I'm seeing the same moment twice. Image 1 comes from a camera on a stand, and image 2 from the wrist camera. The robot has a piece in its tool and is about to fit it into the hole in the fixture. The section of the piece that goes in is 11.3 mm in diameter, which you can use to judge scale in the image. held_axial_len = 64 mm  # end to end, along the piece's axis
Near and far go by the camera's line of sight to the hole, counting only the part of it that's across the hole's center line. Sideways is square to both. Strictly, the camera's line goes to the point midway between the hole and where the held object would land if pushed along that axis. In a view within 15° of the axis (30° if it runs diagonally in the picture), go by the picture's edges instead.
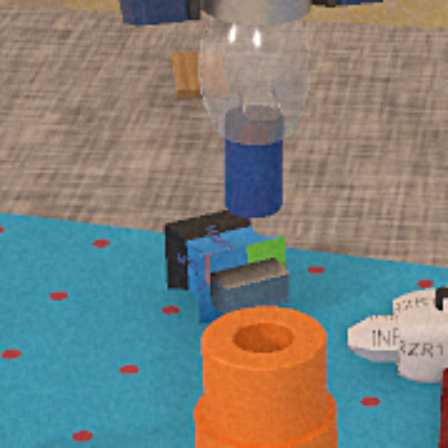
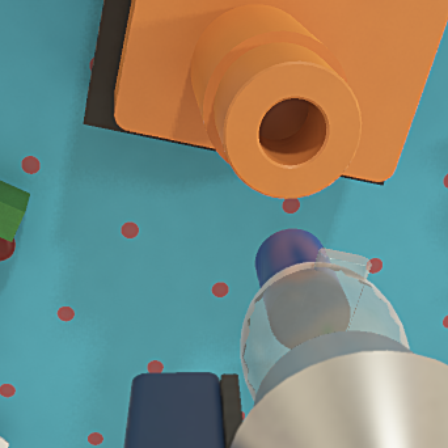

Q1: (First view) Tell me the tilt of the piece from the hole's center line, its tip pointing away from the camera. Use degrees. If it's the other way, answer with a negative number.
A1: 0

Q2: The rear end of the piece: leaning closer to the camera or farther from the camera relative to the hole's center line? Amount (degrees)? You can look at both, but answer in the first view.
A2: 0°

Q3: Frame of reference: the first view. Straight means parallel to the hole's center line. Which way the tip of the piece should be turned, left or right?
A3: It should be turned to the right.

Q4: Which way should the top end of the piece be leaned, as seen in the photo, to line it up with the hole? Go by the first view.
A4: Left

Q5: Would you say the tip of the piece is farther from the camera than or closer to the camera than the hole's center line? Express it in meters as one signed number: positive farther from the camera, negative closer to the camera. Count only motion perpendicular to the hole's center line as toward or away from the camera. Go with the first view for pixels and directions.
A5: 0.0147

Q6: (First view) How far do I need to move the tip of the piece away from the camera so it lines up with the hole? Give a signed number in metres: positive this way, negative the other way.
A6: -0.0147
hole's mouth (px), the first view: (264,336)
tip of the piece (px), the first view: (253,205)
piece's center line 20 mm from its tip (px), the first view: (254,112)
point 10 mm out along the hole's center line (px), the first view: (263,291)
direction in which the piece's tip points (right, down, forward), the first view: [-0.09, 0.88, 0.47]
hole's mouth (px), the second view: (293,133)
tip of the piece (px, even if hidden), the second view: (290,260)
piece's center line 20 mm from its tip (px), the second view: (311,319)
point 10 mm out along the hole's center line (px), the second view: (304,150)
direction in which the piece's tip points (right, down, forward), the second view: [-0.05, -0.46, 0.89]
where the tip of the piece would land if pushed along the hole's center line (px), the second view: (269,211)
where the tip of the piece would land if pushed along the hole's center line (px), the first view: (255,299)
